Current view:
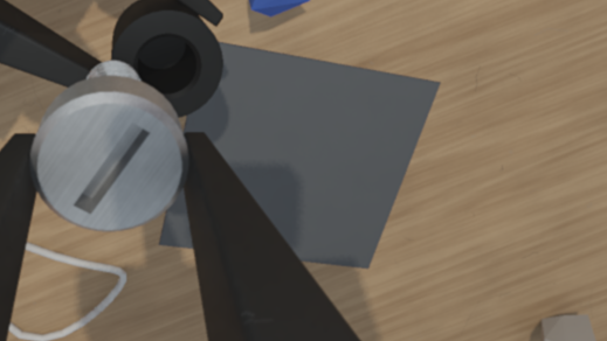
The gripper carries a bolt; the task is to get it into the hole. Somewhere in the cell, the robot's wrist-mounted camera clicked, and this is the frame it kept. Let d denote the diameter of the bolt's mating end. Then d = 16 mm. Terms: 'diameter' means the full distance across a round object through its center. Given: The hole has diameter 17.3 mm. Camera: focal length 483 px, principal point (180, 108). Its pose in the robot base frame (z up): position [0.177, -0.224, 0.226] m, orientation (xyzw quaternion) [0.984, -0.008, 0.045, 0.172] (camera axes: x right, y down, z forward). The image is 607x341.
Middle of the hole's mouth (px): (167, 67)
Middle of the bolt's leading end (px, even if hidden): (113, 85)
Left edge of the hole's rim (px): (137, 71)
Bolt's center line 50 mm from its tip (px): (110, 169)
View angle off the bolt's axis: 19°
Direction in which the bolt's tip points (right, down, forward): [-0.12, -0.36, 0.92]
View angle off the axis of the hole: 17°
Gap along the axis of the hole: 1.0 mm
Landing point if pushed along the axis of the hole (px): (113, 84)
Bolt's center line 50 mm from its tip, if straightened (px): (110, 169)
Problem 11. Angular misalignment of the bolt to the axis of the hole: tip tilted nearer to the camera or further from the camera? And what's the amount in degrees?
0°
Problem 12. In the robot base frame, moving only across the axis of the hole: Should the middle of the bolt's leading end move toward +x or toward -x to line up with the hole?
+x
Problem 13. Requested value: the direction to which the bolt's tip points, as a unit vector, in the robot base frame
[-0.02, 0.03, -1.00]
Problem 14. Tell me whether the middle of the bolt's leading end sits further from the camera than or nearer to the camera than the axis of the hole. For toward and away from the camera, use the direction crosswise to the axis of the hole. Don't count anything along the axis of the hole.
Further
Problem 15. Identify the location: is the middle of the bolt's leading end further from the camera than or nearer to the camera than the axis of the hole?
Further
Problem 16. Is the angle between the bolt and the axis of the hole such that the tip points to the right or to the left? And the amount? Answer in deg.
0°
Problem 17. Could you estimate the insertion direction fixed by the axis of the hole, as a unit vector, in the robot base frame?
[-0.02, 0.03, -1.00]
